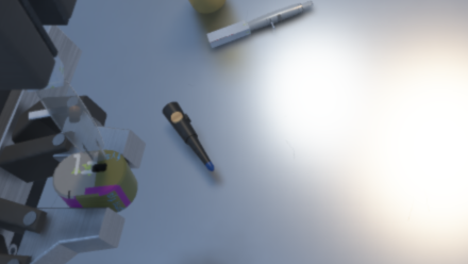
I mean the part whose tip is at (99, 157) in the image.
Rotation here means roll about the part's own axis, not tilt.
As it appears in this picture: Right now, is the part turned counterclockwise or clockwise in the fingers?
counterclockwise
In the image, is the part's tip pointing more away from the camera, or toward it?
away
